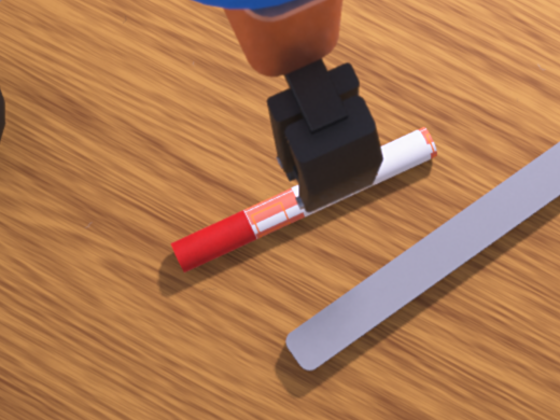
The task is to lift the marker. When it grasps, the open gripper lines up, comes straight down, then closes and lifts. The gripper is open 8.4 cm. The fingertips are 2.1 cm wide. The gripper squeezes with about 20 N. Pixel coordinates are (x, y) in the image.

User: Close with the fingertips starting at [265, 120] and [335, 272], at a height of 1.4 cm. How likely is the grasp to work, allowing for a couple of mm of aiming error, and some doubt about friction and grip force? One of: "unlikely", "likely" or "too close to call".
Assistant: too close to call
